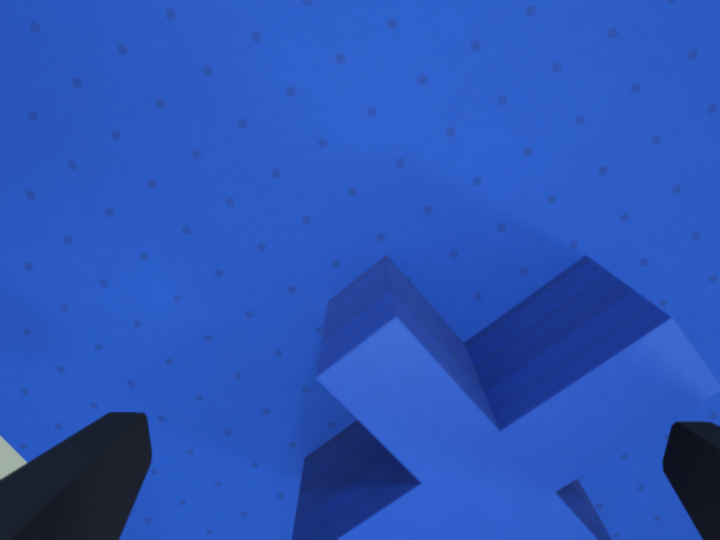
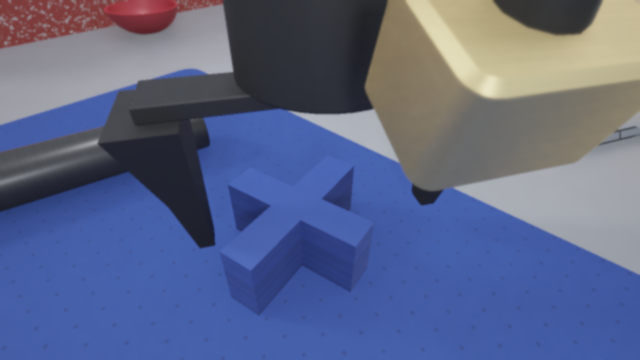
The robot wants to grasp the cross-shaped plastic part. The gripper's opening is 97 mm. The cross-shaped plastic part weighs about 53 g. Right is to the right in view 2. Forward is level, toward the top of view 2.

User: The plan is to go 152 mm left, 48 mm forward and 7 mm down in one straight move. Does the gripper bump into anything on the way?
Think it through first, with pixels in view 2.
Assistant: Path of the gripper's tip: [322, 217] to [60, 165]
Height above the table: 17 mm to 11 mm
After 33 mm, a finger hits the cross-shaped plastic part at [351, 187].
Answer: Yes.
